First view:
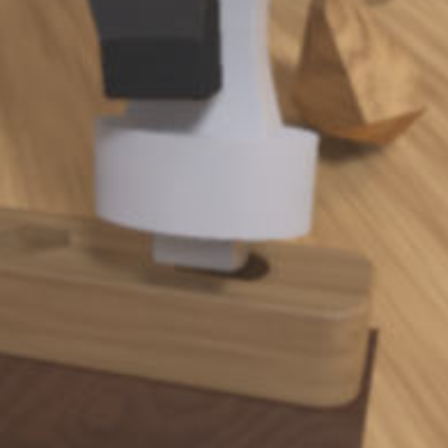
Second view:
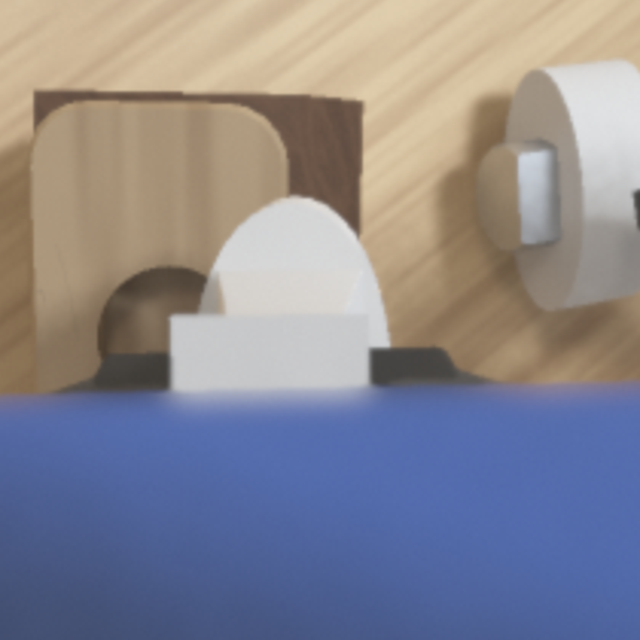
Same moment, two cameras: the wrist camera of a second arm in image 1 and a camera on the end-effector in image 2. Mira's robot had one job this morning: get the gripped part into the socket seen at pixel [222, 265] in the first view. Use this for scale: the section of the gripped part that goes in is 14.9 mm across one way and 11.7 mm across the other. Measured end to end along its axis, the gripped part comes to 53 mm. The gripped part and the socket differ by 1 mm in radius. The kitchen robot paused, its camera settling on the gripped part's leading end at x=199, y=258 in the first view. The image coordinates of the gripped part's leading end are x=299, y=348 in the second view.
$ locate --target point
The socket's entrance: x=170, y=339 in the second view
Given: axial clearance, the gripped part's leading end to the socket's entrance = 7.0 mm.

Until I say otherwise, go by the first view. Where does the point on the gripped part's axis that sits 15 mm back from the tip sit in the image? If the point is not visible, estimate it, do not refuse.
x=203, y=163
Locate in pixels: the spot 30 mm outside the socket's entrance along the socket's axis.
x=228, y=95
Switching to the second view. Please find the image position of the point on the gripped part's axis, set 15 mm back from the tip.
x=294, y=372
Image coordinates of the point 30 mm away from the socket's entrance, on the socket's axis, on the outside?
x=147, y=385
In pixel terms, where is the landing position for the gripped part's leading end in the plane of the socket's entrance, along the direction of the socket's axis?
x=298, y=339
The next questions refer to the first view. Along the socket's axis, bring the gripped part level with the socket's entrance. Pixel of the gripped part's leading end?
x=198, y=299
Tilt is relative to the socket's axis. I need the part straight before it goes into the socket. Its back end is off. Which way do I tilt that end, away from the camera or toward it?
Toward the camera.
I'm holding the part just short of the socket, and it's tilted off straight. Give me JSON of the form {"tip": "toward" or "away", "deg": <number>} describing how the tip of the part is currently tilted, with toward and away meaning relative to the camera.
{"tip": "toward", "deg": 3}
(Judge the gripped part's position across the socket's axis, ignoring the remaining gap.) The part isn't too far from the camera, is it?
No, it isn't.
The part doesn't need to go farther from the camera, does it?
Yes, it does.
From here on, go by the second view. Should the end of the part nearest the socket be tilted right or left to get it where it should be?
left
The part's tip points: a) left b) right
b
